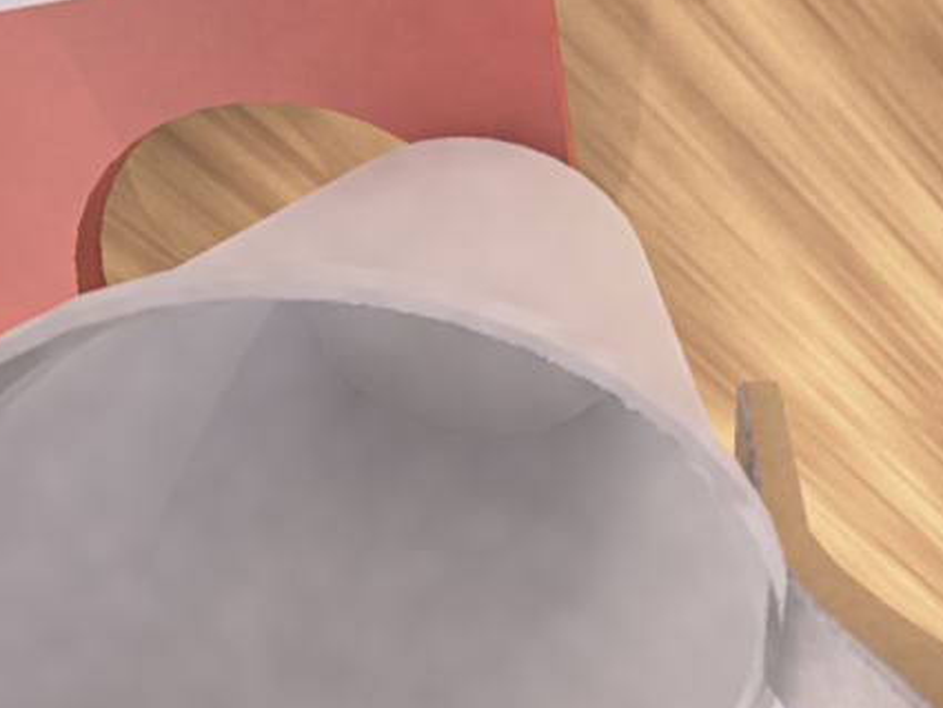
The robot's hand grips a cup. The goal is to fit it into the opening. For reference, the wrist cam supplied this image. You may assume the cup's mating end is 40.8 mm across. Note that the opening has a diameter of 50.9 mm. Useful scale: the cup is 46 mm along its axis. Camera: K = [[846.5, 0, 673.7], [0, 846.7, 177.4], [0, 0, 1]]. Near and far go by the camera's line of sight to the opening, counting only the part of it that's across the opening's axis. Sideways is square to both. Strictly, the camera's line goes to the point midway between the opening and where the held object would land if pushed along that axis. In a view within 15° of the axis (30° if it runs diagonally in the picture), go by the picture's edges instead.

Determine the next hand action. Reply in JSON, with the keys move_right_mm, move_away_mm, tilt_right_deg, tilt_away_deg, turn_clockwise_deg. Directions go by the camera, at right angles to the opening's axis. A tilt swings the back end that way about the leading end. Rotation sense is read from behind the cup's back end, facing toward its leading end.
{"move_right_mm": -17.2, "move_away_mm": 11.8, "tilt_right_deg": -1, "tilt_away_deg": -1, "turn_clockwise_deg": 0}
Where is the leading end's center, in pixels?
(478, 299)
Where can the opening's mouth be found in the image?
(301, 308)
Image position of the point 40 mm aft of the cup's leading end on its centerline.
(373, 595)
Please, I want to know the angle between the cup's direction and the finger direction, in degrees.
0.0 degrees
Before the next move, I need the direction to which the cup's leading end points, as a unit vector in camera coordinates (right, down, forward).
[-0.02, -0.41, 0.91]
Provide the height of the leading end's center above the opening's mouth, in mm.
1 mm
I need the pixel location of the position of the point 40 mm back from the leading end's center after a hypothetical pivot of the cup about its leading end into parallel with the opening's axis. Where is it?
(372, 587)
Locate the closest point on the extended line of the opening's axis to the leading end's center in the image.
(300, 310)
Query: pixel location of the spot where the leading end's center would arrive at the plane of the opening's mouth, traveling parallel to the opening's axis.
(479, 297)
